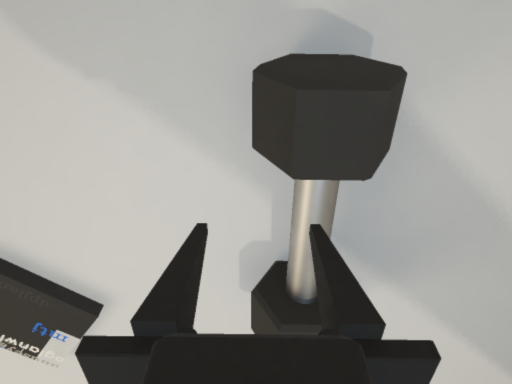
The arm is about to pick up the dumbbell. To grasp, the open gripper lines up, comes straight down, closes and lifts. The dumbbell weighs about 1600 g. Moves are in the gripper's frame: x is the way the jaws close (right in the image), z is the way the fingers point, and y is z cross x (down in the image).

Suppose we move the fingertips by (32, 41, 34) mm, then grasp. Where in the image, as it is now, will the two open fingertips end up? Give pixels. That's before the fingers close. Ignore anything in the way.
(277, 249) and (352, 250)

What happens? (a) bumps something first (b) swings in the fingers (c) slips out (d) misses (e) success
d
